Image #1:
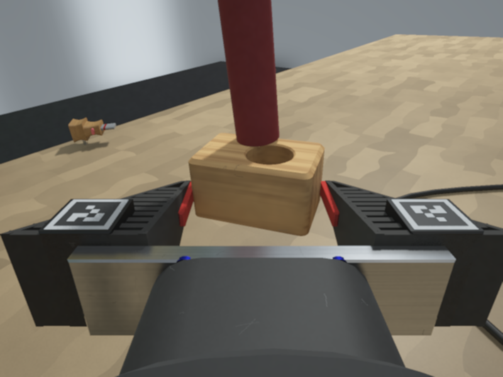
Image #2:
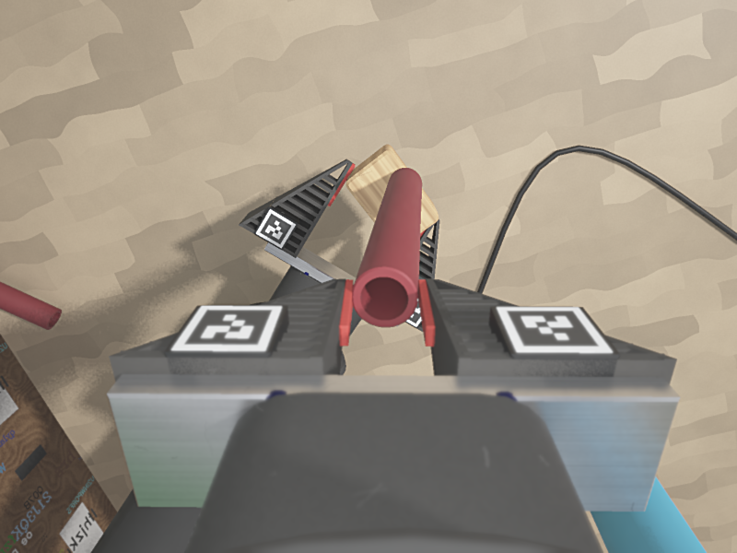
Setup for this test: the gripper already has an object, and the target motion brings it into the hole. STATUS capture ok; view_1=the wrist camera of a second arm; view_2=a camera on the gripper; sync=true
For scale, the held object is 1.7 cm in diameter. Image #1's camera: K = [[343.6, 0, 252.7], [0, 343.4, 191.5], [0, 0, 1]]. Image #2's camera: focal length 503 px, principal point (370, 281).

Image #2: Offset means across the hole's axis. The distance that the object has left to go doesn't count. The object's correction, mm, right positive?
-4.1 mm

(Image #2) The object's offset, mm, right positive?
4.1 mm

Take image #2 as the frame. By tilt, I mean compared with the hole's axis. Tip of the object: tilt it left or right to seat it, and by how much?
Left by 5°

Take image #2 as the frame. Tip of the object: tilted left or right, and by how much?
Right by 5°

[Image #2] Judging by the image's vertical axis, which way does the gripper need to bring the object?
Down
